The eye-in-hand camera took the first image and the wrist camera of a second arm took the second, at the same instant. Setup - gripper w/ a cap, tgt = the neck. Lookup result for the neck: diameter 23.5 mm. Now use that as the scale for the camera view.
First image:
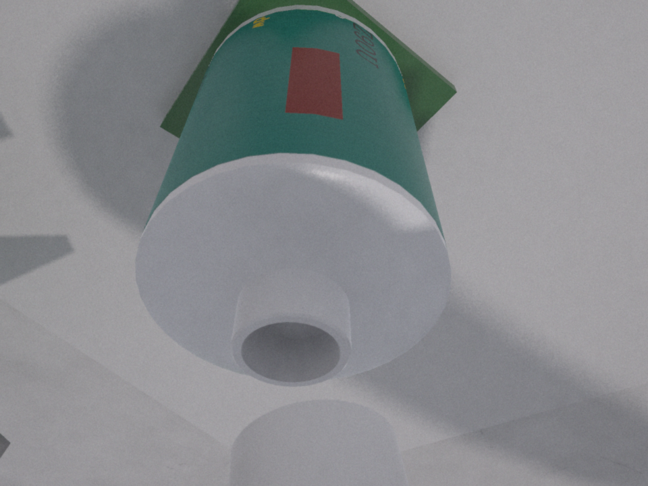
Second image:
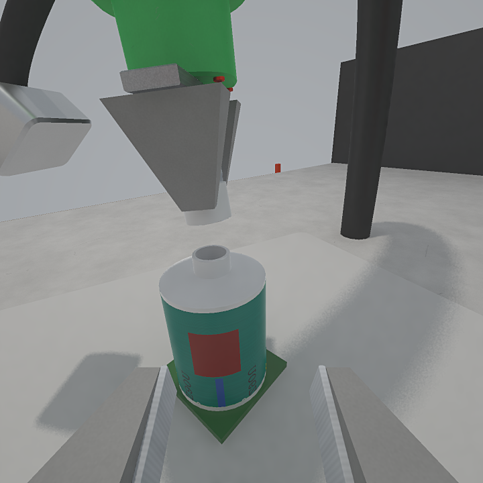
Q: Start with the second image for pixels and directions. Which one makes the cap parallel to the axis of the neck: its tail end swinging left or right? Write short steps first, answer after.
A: Leading end at [209, 219]
10 mm back along its center line: [205, 202]
If it were straight, that would be at [207, 203]
The difference has a component of 1.7 px left
At about 1.72 px/mm, that's 1.7 / 1.72 = 1.0 mm
Its tail end leans asin(1.0 / 10) = 6° that way, so its leading end points right
Answer: right
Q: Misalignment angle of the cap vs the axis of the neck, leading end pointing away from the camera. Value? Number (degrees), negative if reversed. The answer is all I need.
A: -8
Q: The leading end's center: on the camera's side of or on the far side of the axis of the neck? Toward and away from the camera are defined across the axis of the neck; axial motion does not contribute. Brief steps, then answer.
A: The second image: leading end at [209, 219], neck at [210, 252]
The first image: leading end at [314, 453], neck at [290, 354]
Let g be the gap along the axis, d the offset away from the second image's camera, and s the offset to the right in the second image
s ≈ 1.0 mm
In the second image it looks 19.9 mm out along the axis: 0.9 g + 0.44 d = 19.9
In the first image it looks 4.8 mm across the axis (right is positive): 0.95 d + 0.3 s = 4.8
Solving: g = 19.8 mm, d = 4.7 mm
Answer: far side
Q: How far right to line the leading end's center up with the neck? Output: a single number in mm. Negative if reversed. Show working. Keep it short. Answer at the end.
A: Leading end at [209, 219], neck at [210, 252]
Gap along the axis ≈ 19.9 mm
Pushed straight on, it lands at [212, 249]
Its miss has a component of 1.7 px right
Scale that way ≈ 1.62 px/mm
Offset = 1.7 / 1.62 = 1.0 mm
Answer: -1.0
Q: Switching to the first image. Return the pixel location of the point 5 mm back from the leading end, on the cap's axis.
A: [317, 481]
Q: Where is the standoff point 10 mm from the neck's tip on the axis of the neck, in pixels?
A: [288, 400]
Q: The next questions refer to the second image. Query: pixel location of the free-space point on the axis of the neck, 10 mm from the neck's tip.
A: [209, 237]
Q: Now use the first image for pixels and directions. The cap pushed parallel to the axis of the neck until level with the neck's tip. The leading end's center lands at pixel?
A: [315, 353]
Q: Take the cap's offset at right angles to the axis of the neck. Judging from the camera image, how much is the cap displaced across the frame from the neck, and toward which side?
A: 4.8 mm toward the right
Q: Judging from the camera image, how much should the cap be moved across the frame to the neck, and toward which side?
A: 4.8 mm toward the left
